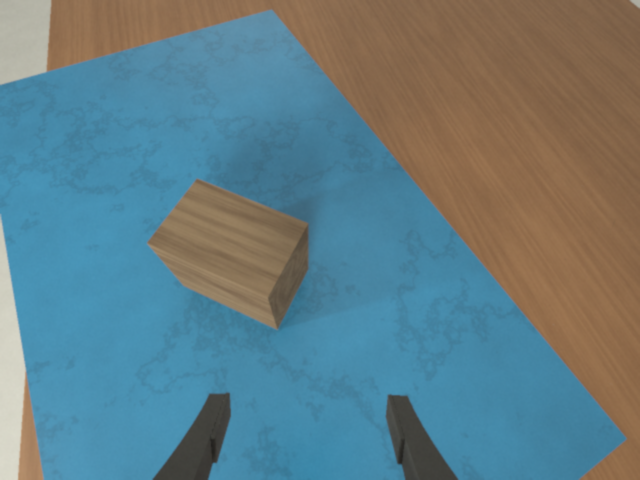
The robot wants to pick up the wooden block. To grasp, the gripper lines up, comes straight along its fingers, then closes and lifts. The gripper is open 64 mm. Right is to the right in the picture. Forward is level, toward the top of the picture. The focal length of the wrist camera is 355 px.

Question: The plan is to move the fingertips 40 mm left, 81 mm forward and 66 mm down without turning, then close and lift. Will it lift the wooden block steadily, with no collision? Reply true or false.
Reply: false

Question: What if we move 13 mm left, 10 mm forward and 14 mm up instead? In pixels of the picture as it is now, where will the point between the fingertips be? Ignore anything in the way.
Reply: (275, 374)

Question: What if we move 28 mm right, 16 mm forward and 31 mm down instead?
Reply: (364, 374)
